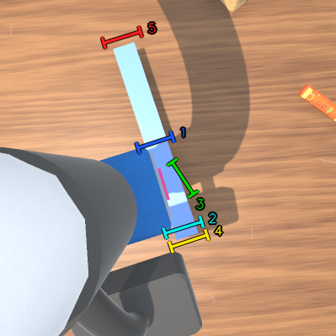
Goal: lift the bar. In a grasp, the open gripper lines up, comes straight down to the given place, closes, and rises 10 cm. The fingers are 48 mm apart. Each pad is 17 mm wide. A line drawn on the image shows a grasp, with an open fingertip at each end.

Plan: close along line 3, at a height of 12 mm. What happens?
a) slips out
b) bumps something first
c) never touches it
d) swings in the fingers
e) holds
b
